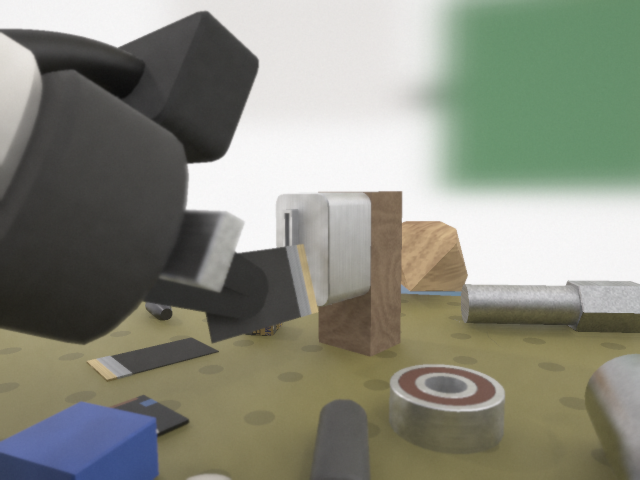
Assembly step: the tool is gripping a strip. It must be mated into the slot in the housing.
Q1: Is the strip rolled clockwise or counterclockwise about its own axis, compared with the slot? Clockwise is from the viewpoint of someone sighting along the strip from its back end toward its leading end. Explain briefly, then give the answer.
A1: Across its leading end, its midline runs from (302, 244) to (317, 311)
Matched to the slot, that would run from (309, 244) to (310, 311)
So it's rolled about 16° counterclockwise
=> counterclockwise

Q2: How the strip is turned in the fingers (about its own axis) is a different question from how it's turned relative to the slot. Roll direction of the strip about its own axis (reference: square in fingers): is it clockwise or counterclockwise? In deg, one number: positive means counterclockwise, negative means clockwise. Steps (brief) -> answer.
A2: Across its leading end, its midline runs from (302, 244) to (317, 311)
Square in the fingers, that would run from (309, 244) to (310, 311)
So it's rolled about 16° counterclockwise
=> +16

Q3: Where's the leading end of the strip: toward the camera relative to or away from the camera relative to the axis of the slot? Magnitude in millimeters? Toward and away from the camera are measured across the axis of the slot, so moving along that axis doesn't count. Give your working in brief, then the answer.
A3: Leading end at (310, 278), slot at (287, 248)
Gap along the axis ≈ 1.2 mm
Pushed straight in, it lands at (312, 277)
Its miss has a component of 19.4 px toward the camera
Scale that way ≈ 1.73 px/mm
Offset = 19.4 / 1.73 = 11.2 mm
=> toward, 11.2 mm

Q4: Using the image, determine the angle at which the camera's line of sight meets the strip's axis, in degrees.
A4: 44°
